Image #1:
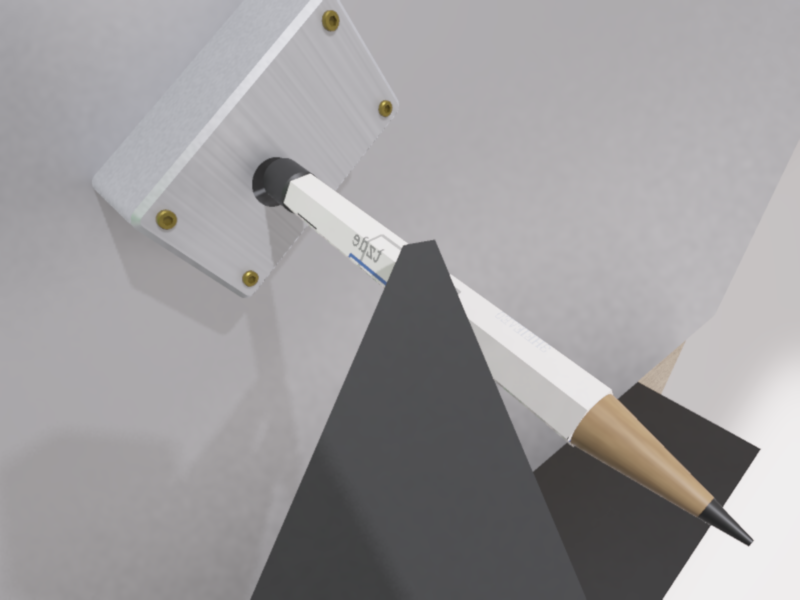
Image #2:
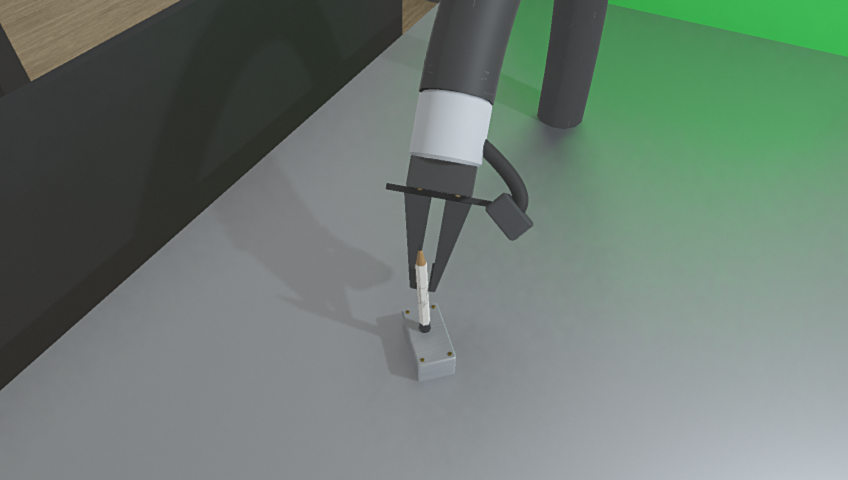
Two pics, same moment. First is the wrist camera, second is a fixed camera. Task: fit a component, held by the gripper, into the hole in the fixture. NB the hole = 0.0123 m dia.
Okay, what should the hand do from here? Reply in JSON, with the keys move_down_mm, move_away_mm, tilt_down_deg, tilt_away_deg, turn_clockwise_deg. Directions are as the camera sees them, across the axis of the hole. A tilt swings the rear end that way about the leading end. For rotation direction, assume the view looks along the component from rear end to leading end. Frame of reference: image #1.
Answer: {"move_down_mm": 1.8, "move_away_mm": -0.4, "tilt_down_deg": -6, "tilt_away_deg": 0, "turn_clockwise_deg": 0}
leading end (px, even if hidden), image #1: [280, 177]
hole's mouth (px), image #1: [274, 182]
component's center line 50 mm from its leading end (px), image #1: [412, 279]
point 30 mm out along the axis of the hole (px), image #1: [350, 223]
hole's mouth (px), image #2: [424, 327]
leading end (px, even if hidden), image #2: [425, 328]
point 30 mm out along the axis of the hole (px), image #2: [425, 309]
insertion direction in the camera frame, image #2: [-0.02, 0.69, 0.72]
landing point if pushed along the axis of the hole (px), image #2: [425, 329]
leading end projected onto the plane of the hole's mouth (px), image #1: [279, 176]
